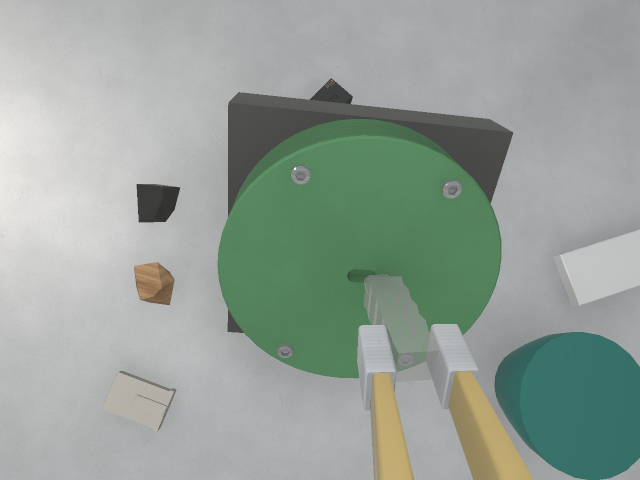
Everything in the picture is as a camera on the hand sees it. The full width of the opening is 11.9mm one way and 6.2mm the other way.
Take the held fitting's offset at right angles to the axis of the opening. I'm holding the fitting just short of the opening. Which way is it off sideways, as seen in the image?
Right.
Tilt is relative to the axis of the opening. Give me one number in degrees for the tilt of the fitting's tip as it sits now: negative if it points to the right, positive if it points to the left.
+6°
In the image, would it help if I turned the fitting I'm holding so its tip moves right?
Yes
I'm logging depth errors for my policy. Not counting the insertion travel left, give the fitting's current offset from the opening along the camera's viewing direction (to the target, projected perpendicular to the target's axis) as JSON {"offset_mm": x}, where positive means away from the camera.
{"offset_mm": 2.7}
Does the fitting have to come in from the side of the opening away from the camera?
Yes
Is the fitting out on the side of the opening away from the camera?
Yes
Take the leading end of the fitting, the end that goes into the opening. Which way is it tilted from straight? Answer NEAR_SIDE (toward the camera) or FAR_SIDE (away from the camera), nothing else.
NEAR_SIDE
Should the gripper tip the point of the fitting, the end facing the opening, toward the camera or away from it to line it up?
Away from it
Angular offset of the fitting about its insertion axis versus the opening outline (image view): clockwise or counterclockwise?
counterclockwise
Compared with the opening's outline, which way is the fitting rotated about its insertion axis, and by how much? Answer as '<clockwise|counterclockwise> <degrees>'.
counterclockwise 4
